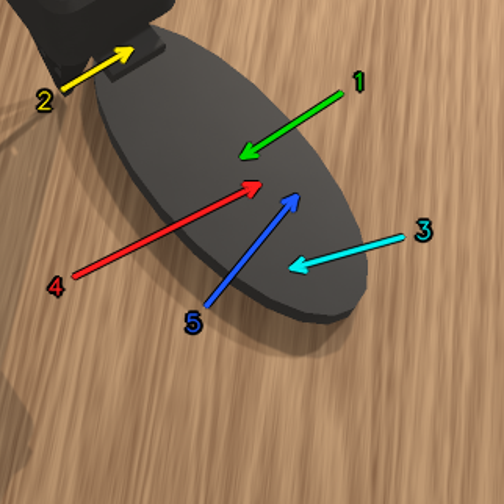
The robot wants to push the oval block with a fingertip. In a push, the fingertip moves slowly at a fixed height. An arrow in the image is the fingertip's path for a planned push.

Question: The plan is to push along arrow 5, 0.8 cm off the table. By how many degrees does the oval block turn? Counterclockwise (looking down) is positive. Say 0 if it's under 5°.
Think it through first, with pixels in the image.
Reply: The push goes from (206, 305) to (296, 196).
In the image, it goes mostly up.
The center of mass is at (224, 167).
The push's line passes right of the center of mass.
Pushing up, right of the center of mass, turns it counterclockwise.
Answer: 28
